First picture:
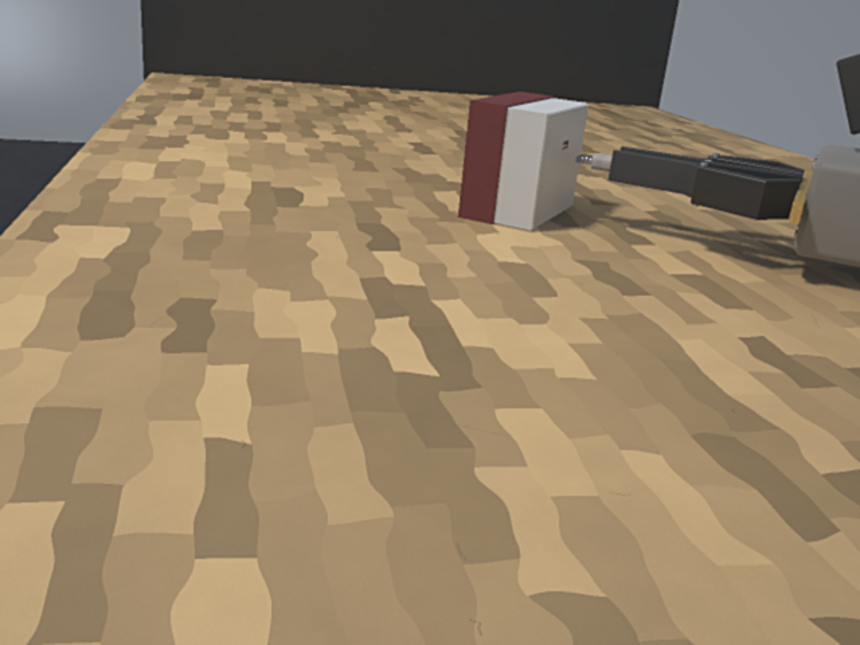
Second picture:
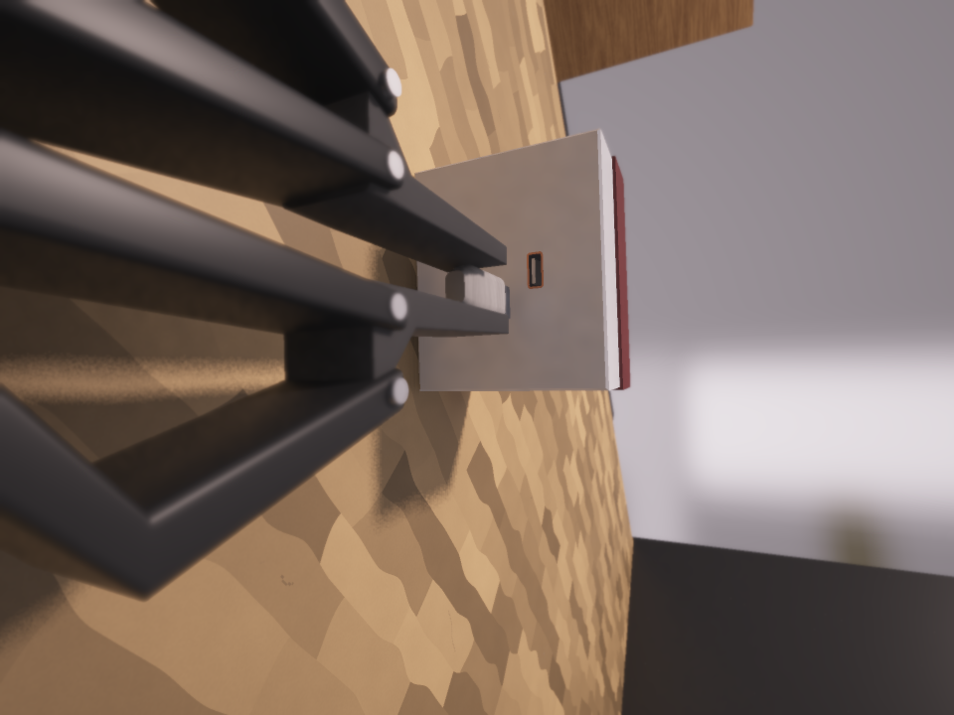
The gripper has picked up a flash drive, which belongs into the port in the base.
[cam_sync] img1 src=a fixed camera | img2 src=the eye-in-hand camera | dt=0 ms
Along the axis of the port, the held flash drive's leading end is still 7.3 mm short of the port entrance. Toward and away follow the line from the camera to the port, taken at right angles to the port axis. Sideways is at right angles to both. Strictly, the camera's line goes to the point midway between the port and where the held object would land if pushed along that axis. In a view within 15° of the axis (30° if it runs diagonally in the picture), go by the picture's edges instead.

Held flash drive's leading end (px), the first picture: (578, 158)
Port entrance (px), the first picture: (565, 145)
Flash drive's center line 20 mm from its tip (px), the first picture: (604, 162)
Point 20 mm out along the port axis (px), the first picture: (592, 149)
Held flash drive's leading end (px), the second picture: (504, 303)
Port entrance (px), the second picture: (535, 270)
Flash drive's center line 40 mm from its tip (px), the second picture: (455, 287)
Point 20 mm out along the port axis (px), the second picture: (517, 259)
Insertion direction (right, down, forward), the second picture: [0.42, 0.01, 0.91]
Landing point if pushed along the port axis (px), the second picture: (511, 305)
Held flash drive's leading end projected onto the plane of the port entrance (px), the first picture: (568, 156)
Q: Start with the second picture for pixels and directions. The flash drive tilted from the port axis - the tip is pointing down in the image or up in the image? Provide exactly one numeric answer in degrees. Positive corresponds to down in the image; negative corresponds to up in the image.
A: 0
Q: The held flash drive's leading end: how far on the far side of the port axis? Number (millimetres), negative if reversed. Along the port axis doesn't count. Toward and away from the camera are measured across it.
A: +2.8
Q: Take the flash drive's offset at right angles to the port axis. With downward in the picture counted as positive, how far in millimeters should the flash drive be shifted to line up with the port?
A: -15.9 mm
